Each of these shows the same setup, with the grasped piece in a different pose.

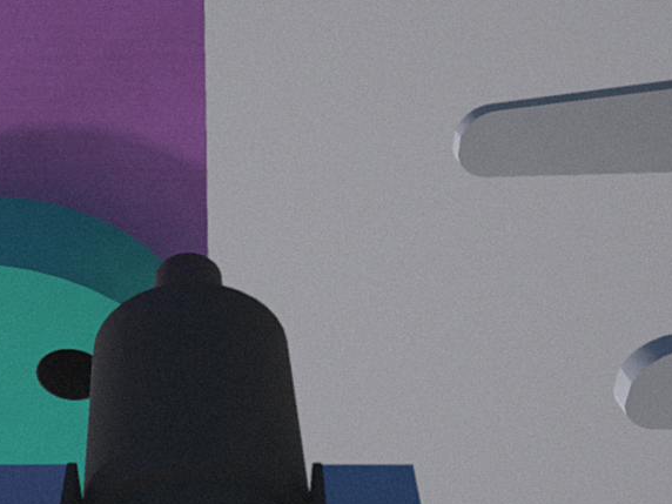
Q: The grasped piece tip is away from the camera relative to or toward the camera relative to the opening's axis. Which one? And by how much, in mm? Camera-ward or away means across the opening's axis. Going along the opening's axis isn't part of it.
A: Toward, 27 mm
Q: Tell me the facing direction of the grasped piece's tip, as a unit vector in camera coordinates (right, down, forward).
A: [-0.05, -0.68, 0.73]

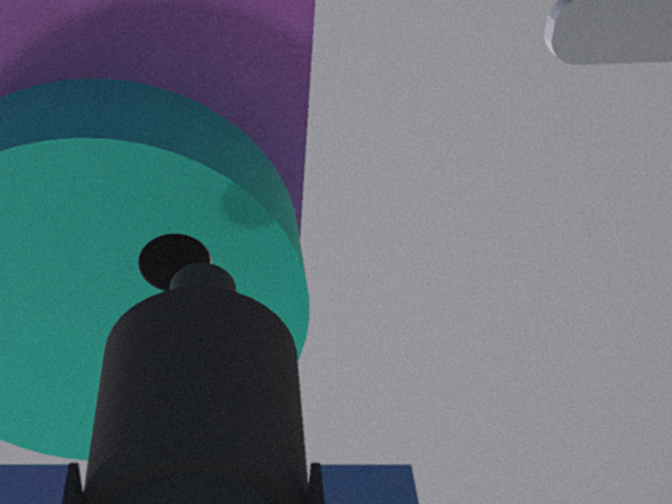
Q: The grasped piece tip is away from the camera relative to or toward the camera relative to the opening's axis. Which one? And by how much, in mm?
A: Toward, 4 mm
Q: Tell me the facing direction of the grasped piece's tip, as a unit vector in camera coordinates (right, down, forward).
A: [0.00, -0.65, 0.76]
